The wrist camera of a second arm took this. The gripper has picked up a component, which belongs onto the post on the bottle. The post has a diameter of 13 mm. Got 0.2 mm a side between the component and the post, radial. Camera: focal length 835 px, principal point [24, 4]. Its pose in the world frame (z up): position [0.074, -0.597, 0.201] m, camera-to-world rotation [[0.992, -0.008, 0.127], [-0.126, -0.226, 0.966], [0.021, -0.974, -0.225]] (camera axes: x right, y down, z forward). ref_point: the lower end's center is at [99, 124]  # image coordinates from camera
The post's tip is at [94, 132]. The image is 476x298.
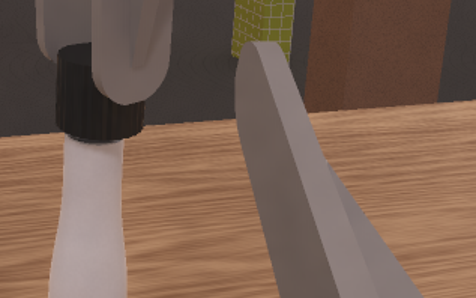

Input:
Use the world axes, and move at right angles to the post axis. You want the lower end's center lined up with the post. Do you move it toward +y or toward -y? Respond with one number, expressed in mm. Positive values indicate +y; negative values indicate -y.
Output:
1.4

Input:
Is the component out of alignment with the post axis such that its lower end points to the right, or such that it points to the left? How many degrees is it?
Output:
0°

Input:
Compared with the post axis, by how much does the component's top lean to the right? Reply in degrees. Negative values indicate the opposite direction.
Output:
0

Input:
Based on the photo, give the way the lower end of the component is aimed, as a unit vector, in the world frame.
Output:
[0.00, 0.00, -1.00]

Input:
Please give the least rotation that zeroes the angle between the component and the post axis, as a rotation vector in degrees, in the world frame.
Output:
[0, 0, 0]

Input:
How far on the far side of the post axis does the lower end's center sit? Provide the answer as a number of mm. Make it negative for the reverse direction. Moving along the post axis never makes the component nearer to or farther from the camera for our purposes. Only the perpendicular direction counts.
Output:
-1.3

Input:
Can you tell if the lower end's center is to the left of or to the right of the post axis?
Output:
Right

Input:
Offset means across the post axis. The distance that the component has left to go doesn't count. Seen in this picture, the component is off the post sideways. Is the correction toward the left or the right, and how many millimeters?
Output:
Toward the left, 1.0 mm
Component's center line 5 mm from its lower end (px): [100, 102]
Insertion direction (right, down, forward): [-0.02, 0.97, 0.23]
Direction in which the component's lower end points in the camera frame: [-0.02, 0.97, 0.23]
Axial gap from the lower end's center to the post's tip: 2.6 mm
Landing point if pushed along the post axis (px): [98, 135]
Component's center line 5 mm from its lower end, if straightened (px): [100, 102]
